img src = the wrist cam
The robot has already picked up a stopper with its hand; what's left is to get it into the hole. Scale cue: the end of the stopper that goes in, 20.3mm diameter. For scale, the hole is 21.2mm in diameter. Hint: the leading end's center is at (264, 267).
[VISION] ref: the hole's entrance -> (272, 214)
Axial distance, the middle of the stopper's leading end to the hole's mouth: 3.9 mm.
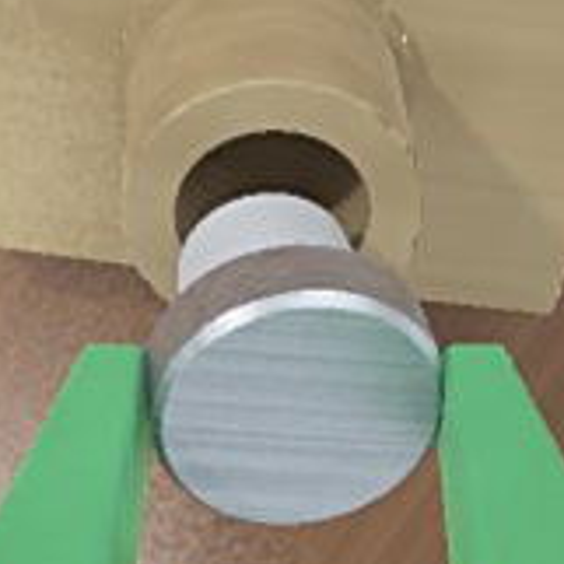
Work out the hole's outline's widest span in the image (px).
197 px
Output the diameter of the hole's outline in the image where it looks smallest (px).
163 px
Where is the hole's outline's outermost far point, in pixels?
(277, 293)
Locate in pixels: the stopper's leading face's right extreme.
(349, 256)
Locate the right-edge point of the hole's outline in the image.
(370, 207)
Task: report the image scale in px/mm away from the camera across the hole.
7.8
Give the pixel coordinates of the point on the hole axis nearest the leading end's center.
(273, 235)
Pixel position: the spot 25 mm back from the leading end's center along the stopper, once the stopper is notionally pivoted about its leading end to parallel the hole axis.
(274, 421)
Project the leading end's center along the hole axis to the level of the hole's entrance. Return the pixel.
(263, 246)
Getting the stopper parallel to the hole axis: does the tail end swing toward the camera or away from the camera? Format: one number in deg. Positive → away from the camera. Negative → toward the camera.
1
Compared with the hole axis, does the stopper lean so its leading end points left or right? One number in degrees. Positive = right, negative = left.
-6
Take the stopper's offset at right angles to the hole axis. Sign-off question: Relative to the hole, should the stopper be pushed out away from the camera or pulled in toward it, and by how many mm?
In toward the camera, 4 mm
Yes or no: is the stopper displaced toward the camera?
No
